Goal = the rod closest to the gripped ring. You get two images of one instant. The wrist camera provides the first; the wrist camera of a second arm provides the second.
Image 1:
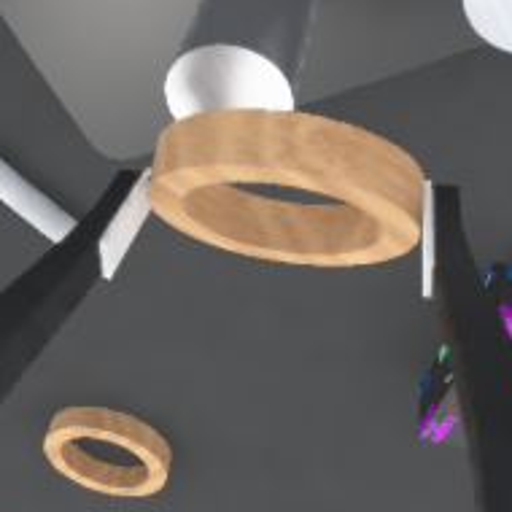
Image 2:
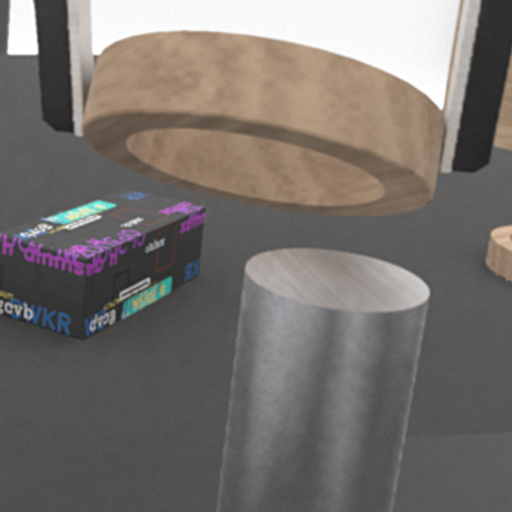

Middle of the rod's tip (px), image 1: [228, 98]
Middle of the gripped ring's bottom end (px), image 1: [290, 168]
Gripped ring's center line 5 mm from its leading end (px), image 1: [286, 194]
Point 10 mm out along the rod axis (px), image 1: [217, 132]
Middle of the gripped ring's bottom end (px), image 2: [253, 170]
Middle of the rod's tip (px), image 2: [336, 277]
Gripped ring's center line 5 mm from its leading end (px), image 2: [260, 134]
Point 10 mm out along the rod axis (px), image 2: [347, 202]
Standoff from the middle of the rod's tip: 11 mm
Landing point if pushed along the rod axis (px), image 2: [244, 250]
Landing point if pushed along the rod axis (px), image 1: [298, 128]
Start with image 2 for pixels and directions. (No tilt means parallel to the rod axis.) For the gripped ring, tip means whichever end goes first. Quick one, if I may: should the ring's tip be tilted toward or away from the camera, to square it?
Away
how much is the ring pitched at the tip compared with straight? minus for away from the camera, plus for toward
+26°
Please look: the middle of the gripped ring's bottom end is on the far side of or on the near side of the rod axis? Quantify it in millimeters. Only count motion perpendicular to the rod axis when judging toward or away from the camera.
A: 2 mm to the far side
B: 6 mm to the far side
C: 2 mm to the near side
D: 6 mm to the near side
B
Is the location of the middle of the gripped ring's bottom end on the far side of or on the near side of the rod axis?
Far side
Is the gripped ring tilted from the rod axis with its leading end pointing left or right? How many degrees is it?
Left, 3°
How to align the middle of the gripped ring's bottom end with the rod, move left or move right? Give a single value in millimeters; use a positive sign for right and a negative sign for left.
12
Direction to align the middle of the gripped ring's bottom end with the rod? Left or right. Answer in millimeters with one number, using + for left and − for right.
-12
